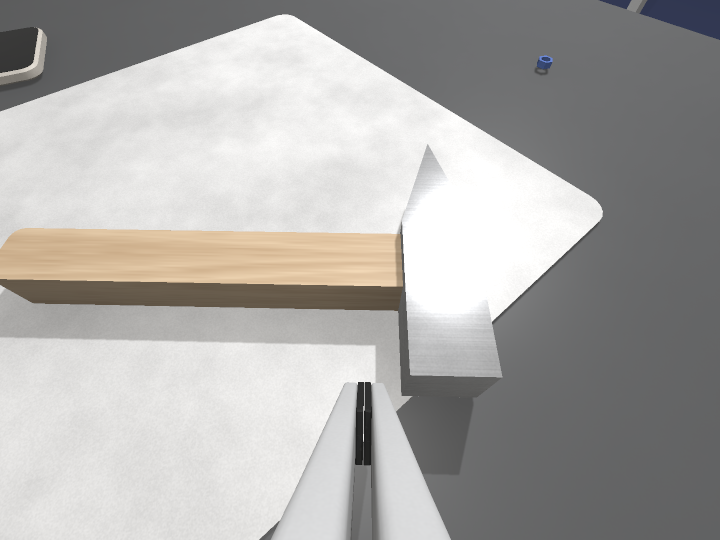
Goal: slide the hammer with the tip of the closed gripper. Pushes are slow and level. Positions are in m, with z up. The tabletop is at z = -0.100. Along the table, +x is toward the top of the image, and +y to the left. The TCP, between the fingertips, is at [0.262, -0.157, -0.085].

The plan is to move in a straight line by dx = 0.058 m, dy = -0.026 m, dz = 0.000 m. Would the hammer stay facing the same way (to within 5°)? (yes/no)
yes

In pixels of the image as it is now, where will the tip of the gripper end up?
[422, 264]

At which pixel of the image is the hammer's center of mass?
[413, 276]

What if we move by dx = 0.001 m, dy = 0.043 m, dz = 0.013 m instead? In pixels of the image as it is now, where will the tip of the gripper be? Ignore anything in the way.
[230, 394]
